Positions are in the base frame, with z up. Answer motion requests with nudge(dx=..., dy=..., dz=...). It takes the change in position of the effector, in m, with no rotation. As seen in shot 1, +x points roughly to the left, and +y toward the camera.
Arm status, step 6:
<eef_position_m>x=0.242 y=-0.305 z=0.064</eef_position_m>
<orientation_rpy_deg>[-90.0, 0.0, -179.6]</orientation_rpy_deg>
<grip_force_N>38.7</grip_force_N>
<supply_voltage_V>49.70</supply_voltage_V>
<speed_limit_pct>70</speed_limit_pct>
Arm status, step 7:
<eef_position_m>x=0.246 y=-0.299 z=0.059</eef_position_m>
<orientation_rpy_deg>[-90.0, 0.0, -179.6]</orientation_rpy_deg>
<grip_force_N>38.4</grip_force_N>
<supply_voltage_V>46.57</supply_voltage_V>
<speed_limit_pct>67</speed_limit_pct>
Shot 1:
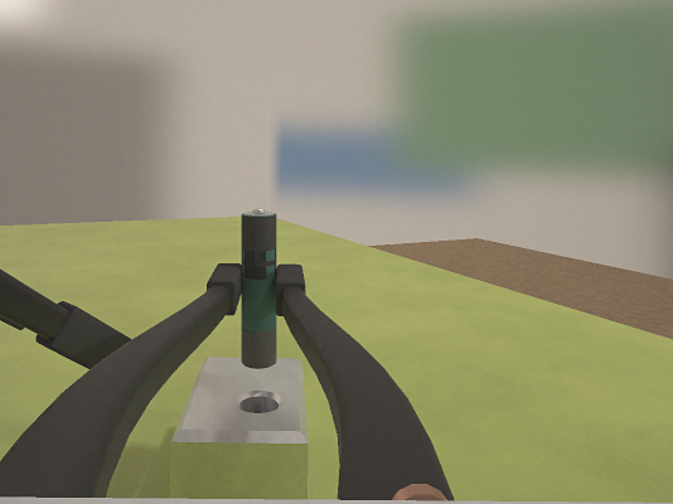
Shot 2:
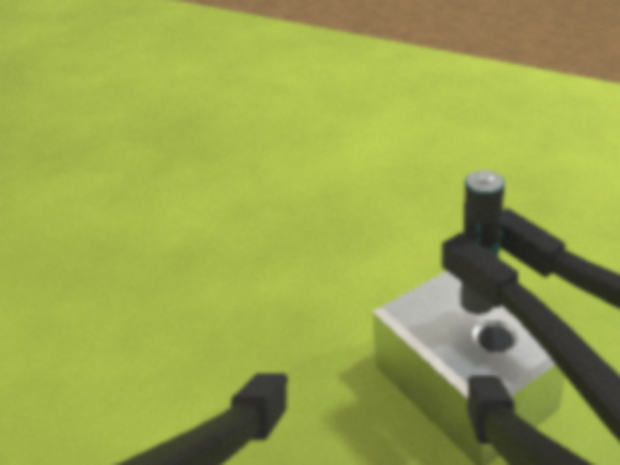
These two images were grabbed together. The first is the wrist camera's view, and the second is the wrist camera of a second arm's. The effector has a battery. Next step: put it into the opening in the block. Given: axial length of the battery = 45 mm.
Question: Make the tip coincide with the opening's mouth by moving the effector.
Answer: nudge(dx=0.000, dy=0.008, dz=-0.008)
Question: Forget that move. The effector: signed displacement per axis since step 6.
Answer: x=0.004 y=0.006 z=-0.005
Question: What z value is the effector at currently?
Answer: 0.059 m
